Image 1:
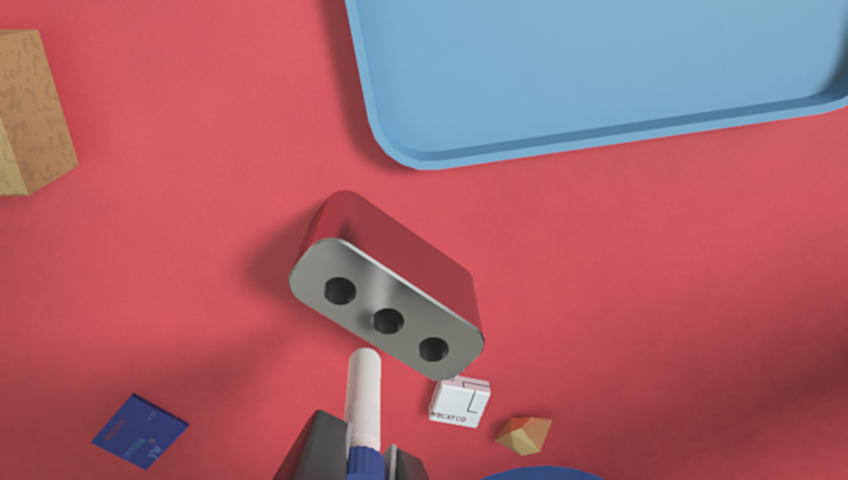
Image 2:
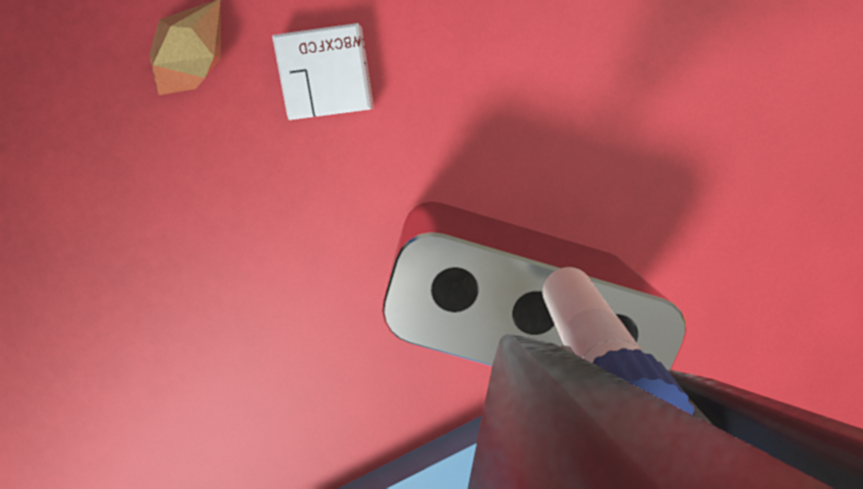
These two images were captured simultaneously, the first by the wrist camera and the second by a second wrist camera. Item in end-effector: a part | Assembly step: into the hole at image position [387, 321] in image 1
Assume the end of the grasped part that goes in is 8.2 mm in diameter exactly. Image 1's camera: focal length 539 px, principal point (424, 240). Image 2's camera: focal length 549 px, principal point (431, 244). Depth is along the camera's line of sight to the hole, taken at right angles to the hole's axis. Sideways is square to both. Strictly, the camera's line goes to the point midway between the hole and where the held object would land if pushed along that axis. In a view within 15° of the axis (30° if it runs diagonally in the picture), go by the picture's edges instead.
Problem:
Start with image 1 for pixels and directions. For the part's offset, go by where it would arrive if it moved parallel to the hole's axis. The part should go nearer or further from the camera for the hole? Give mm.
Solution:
Nearer, 7 mm.
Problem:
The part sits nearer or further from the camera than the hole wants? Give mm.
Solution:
Further, 7 mm.
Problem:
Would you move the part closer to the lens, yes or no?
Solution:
Yes
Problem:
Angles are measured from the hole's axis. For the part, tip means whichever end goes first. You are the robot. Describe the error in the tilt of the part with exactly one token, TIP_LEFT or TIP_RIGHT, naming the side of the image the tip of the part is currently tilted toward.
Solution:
TIP_LEFT
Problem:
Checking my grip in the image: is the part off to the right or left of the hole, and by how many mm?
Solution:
Left, 5 mm
